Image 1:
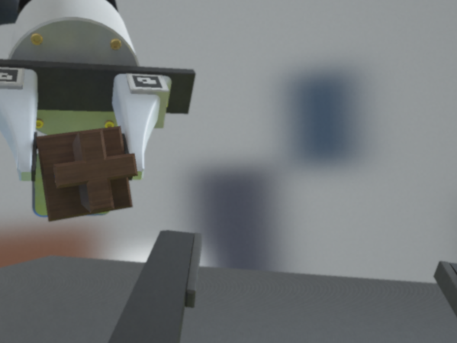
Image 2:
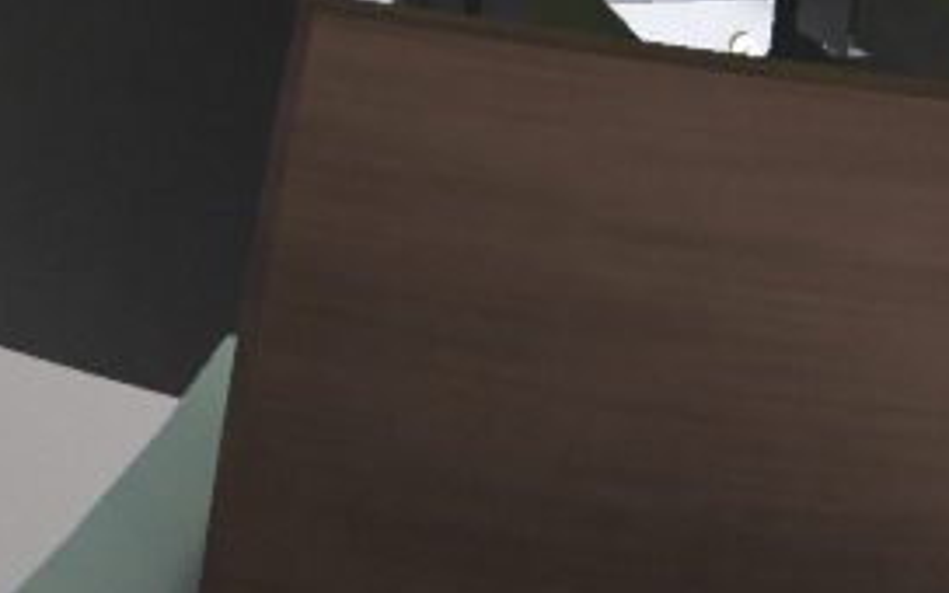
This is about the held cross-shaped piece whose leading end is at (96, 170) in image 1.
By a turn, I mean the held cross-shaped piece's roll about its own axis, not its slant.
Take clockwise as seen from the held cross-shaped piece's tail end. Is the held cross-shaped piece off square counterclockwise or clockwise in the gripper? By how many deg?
clockwise, 8°
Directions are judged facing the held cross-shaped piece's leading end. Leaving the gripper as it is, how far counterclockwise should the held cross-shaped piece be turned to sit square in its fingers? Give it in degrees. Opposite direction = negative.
-8
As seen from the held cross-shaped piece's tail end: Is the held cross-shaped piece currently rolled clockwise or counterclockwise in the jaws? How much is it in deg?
clockwise, 8°
